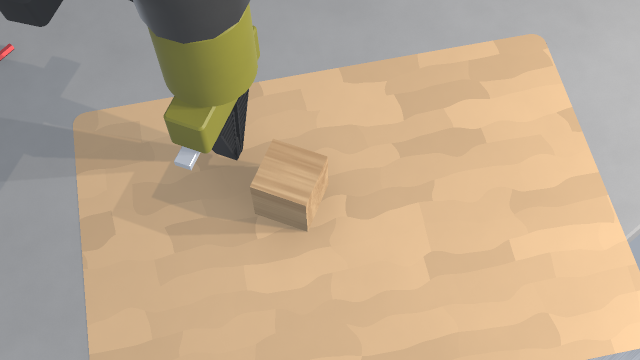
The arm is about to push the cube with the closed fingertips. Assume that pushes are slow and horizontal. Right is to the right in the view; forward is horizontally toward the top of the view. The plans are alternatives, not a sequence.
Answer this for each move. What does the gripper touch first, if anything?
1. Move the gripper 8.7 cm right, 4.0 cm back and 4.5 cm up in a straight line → The cube
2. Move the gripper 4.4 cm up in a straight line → Nothing
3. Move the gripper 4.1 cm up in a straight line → Nothing
